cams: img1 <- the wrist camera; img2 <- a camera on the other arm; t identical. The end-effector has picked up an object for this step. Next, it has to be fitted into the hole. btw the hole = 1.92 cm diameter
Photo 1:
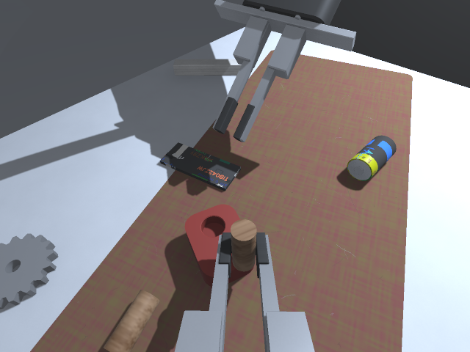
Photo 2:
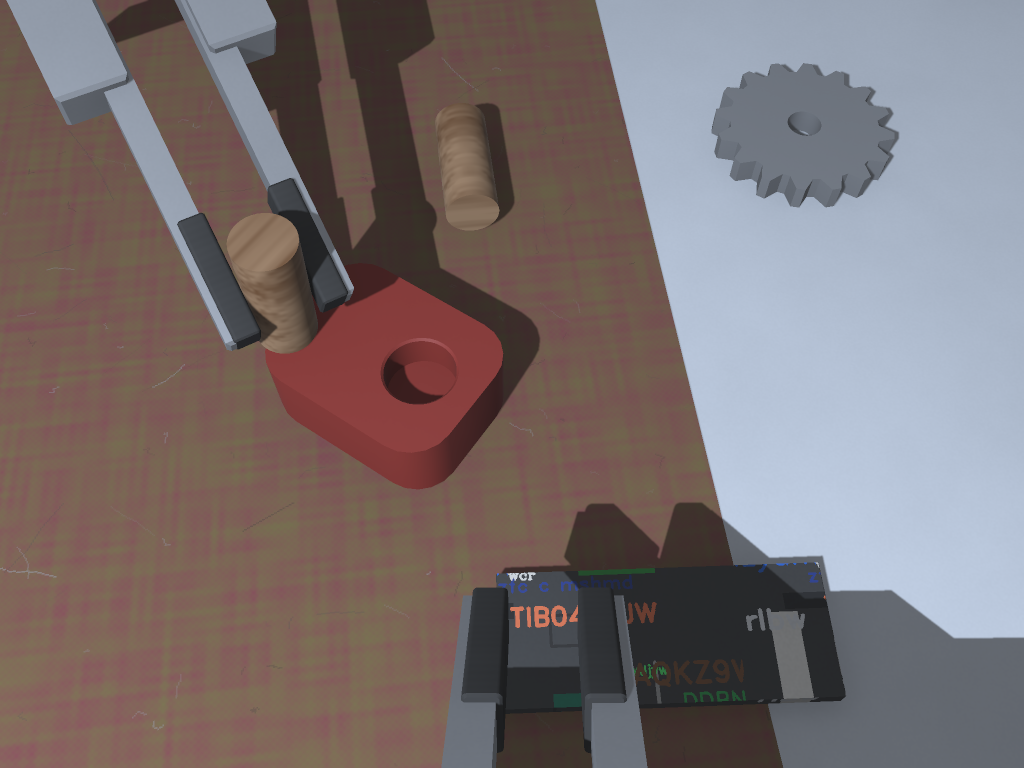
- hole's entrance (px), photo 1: (212, 226)
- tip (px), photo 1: (243, 260)
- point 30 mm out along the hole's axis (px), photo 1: (210, 204)
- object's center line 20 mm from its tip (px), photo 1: (243, 245)
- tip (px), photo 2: (286, 326)
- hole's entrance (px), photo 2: (419, 370)
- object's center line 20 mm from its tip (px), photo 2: (275, 285)
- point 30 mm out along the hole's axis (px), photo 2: (409, 303)
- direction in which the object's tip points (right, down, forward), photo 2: [-0.06, 0.45, 0.89]
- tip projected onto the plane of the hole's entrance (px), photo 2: (287, 328)
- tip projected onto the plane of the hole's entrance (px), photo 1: (243, 261)
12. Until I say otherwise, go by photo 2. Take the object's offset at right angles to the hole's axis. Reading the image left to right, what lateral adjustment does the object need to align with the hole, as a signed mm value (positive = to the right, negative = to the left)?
+31 mm
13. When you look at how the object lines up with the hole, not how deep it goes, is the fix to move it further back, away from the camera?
No
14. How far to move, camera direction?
23 mm toward the camera.
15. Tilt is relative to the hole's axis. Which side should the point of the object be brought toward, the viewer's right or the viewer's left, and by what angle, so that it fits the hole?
The viewer's right, 2°
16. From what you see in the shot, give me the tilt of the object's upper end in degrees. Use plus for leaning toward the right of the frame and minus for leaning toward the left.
2°
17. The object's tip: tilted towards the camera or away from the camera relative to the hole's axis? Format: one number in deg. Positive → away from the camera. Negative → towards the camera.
5
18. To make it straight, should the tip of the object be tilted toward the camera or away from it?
The tip should be tilted 5° toward the camera.
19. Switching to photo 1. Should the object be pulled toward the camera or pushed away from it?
pushed
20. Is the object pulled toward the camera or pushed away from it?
pulled
